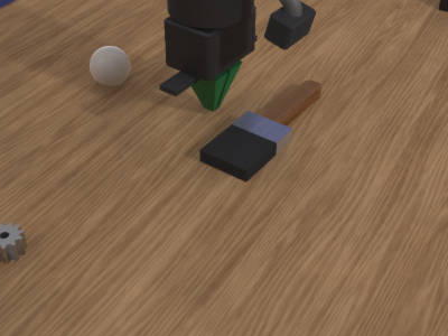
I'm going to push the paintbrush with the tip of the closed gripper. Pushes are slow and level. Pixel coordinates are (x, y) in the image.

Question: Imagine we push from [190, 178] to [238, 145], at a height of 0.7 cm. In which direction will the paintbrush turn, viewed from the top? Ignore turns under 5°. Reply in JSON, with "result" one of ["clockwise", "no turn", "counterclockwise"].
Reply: {"result": "no turn"}
